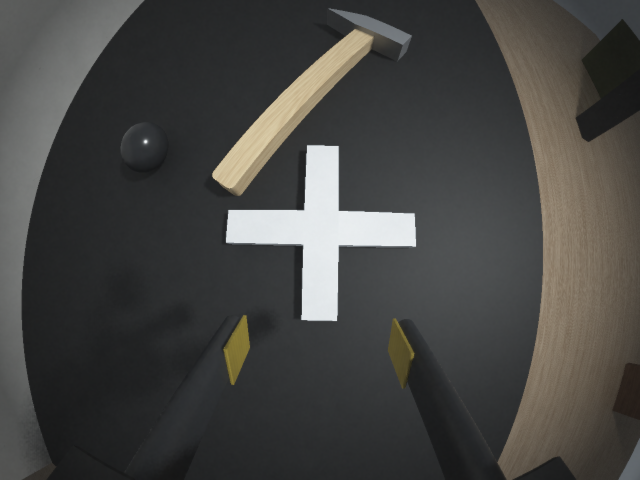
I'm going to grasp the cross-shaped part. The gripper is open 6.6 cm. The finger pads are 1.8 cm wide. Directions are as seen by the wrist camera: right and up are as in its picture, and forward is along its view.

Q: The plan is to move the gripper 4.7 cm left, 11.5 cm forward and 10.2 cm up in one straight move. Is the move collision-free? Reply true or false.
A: false

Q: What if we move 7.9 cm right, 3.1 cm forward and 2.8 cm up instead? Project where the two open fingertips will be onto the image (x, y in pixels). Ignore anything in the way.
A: (399, 265) and (490, 264)

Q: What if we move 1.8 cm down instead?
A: (251, 365) and (387, 368)

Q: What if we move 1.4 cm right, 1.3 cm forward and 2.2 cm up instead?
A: (281, 282) and (411, 283)

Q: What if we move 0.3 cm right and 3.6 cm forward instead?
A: (269, 311) and (379, 313)

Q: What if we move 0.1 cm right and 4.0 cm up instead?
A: (247, 245) and (396, 248)

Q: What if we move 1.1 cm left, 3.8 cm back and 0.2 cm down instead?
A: (191, 369) and (384, 381)

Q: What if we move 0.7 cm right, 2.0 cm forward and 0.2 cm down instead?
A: (271, 324) and (393, 325)

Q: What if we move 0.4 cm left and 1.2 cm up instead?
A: (239, 307) and (383, 311)
